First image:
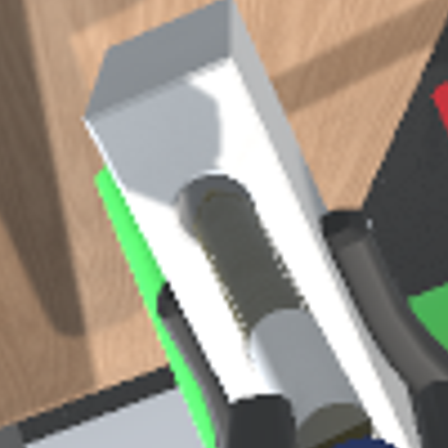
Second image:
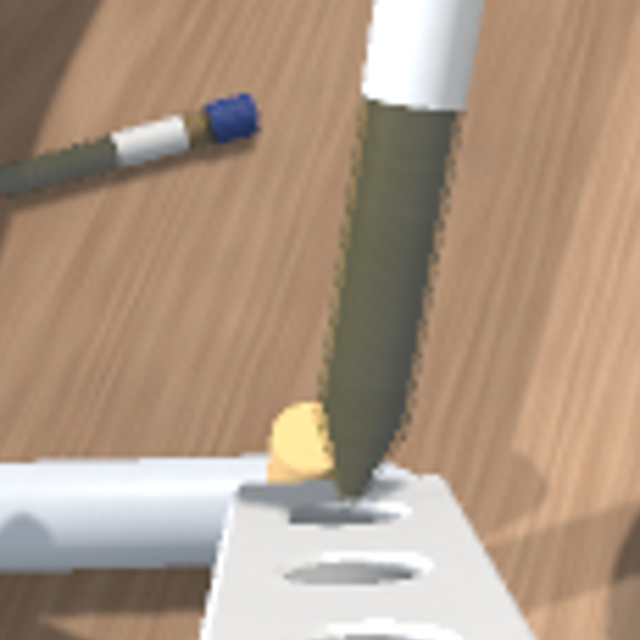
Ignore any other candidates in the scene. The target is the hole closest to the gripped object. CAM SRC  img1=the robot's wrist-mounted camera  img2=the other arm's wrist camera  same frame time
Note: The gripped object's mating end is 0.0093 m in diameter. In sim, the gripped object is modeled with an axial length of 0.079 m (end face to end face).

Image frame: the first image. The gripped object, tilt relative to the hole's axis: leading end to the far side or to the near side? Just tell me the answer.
near side
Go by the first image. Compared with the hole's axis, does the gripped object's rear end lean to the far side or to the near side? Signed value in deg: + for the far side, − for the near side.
6.0
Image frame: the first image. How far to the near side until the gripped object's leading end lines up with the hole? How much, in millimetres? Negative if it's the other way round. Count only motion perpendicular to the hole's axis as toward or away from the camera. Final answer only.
-2.9
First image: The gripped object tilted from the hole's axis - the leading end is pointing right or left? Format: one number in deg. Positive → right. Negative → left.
-14.4
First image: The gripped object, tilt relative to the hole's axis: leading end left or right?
left
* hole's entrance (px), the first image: [216, 212]
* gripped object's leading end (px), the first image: [211, 195]
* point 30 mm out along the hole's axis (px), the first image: [213, 301]
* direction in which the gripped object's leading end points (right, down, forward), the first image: [-0.29, -0.53, 0.79]
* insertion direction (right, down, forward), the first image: [-0.06, -0.45, 0.89]
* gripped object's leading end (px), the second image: [349, 501]
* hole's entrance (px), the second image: [343, 512]
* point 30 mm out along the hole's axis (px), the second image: [331, 197]
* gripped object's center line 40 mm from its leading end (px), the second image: [415, 88]
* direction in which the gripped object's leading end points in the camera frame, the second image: [-0.13, 0.91, 0.40]
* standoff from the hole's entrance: 0.5 mm
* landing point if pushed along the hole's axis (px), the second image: [349, 506]
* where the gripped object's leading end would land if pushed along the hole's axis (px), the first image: [211, 193]
